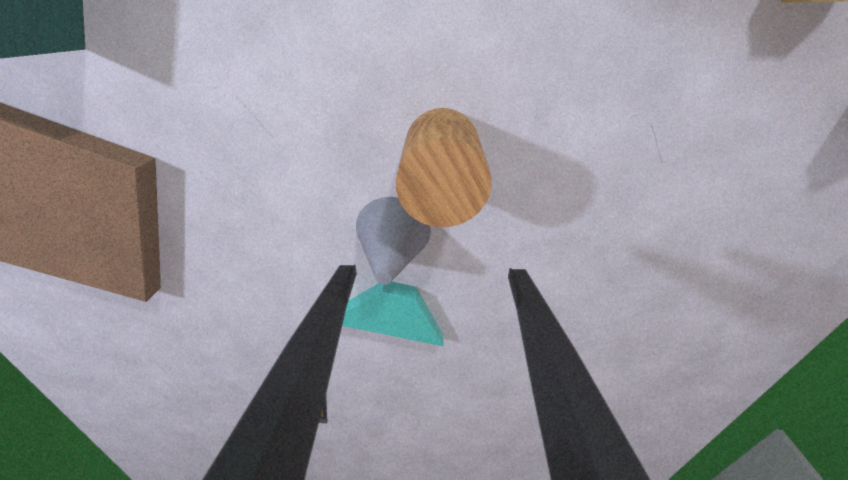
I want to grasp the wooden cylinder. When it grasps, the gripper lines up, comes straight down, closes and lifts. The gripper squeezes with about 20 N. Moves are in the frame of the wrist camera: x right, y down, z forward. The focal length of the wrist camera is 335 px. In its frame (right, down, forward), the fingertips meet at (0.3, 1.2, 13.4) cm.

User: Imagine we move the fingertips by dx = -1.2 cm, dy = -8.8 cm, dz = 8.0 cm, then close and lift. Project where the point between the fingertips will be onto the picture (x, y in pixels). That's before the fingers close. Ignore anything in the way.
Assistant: (410, 122)

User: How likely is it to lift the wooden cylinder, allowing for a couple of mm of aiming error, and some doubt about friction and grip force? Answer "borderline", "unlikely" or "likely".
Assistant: unlikely
